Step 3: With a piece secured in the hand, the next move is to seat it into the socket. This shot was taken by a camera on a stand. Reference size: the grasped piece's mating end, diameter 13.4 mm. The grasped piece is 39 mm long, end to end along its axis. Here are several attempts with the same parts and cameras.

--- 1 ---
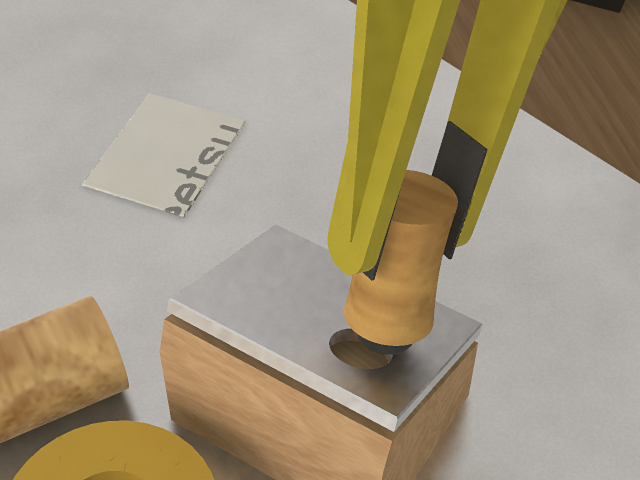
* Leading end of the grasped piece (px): [385, 336]
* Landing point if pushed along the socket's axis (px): [383, 342]

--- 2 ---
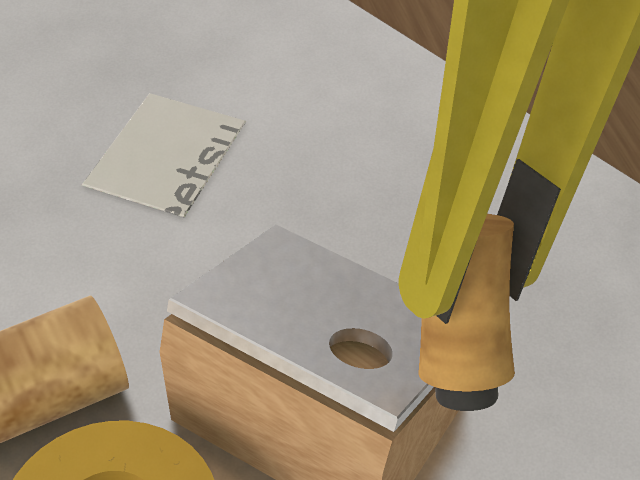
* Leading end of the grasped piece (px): [466, 399]
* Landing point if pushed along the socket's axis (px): [463, 410]

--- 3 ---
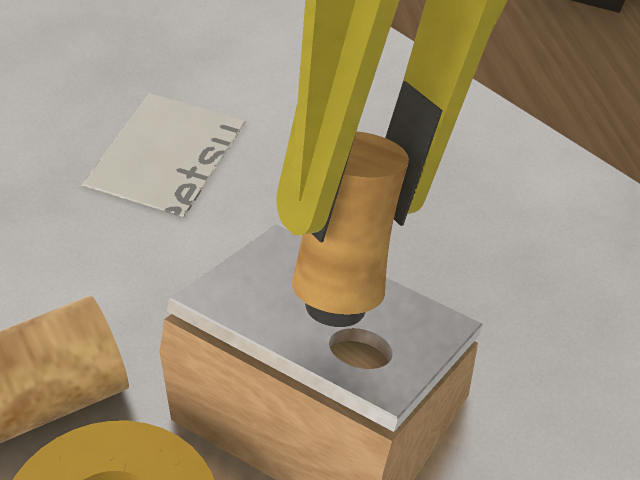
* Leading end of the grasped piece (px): [334, 310]
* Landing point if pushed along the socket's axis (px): [325, 348]

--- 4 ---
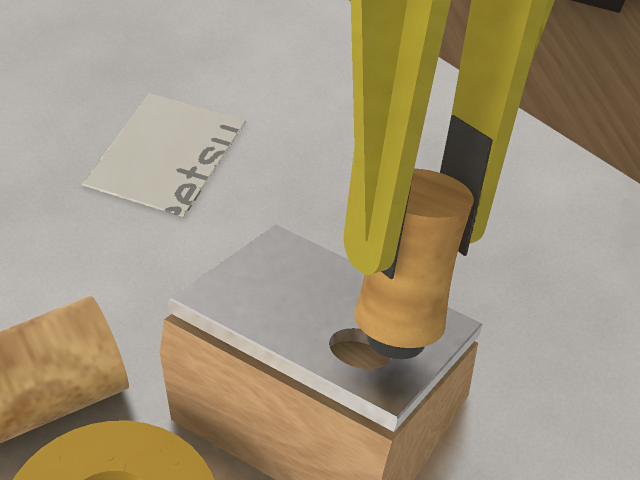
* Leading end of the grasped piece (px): [395, 341]
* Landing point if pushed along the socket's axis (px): [391, 356]

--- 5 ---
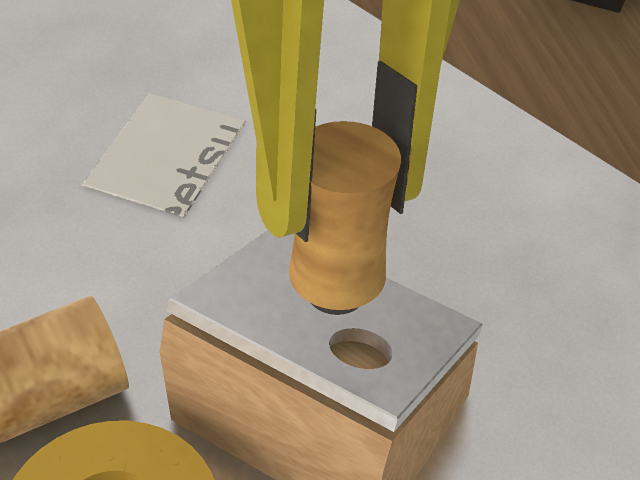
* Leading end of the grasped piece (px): [335, 292]
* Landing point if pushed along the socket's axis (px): [319, 360]
